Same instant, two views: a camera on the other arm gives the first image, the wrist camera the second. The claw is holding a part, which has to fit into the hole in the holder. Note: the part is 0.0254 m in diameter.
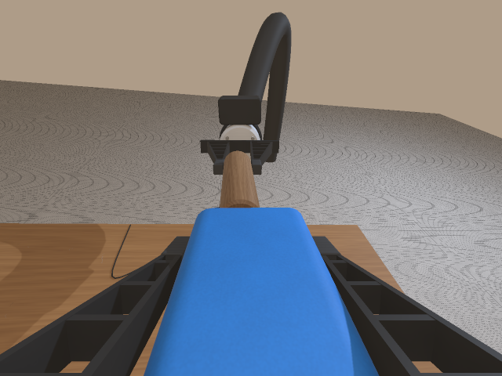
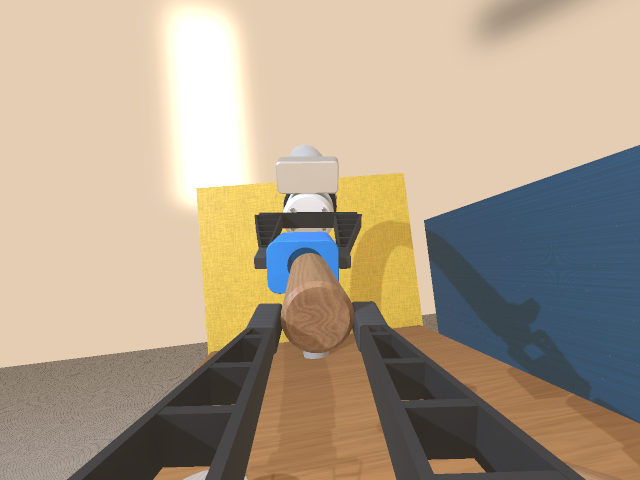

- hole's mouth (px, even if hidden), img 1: [246, 239]
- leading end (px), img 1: [240, 219]
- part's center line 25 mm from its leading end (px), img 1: [239, 199]
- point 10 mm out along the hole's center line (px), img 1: [245, 228]
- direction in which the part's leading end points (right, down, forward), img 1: [0.07, 0.43, -0.90]
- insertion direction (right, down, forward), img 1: [0.04, 0.39, -0.92]
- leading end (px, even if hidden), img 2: [309, 271]
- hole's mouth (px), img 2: [305, 265]
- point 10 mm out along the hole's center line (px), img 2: [305, 268]
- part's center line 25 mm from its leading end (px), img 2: [310, 278]
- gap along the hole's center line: 20 mm
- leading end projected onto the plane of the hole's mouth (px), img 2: [309, 266]
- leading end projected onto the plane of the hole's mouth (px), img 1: [240, 240]

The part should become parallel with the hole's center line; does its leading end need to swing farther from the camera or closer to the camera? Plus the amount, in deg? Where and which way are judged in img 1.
3° closer

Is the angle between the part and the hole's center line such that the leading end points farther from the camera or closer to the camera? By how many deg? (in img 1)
3° farther

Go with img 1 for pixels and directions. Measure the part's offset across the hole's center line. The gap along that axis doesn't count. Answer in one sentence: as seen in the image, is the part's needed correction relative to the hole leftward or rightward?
Its needed correction is rightward.

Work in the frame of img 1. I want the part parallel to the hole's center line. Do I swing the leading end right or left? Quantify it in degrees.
1° left

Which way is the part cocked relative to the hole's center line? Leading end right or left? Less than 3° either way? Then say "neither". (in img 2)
neither

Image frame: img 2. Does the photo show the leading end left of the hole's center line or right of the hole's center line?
right

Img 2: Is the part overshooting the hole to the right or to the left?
right
